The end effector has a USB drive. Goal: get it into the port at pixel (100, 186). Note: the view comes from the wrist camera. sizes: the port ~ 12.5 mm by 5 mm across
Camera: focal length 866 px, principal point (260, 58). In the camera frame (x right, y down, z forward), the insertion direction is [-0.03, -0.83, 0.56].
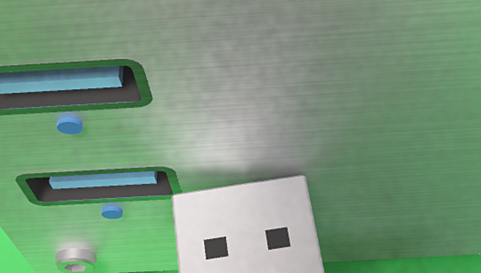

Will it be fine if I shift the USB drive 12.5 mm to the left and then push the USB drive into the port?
Not yet. Swing the USB drive's tail end 6 degrees to the left, pivoting on its tip. Then make that move, and guide it straight in.

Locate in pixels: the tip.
(239, 194)

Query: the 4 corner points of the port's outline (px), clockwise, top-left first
(23, 177), (165, 169), (173, 194), (39, 202)

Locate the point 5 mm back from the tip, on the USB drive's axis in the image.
(247, 246)

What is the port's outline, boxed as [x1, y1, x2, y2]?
[23, 169, 173, 202]

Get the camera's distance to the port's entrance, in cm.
8.0 cm

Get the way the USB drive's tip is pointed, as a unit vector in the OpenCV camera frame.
[-0.15, -0.81, 0.57]

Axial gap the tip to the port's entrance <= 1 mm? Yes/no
Yes

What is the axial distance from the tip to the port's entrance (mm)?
0.8

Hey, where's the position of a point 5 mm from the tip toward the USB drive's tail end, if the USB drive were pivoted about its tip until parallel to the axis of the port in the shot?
(240, 247)

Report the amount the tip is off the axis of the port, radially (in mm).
12.5
